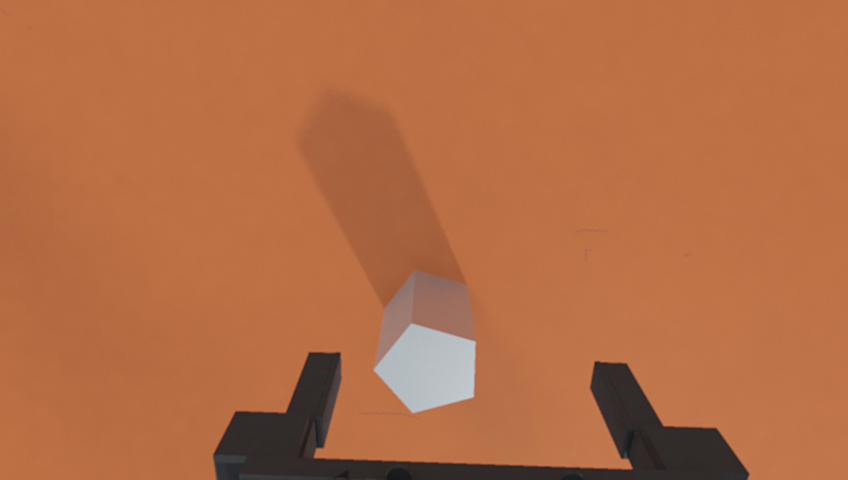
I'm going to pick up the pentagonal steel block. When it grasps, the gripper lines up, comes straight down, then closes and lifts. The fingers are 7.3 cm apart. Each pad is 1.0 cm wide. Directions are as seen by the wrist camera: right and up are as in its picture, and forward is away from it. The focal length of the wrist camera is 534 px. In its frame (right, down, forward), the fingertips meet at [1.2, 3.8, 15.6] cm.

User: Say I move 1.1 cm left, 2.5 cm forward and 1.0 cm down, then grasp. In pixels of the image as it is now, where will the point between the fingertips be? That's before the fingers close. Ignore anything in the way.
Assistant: [428, 380]

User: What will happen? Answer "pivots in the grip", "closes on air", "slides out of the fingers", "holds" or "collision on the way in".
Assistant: closes on air

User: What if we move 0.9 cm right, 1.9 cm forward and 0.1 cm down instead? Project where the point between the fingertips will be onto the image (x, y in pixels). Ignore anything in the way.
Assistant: [488, 358]

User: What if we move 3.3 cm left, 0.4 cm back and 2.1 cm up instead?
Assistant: [351, 300]

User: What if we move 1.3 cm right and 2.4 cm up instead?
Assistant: [512, 286]

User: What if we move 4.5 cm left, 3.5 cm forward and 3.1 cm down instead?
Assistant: [332, 432]
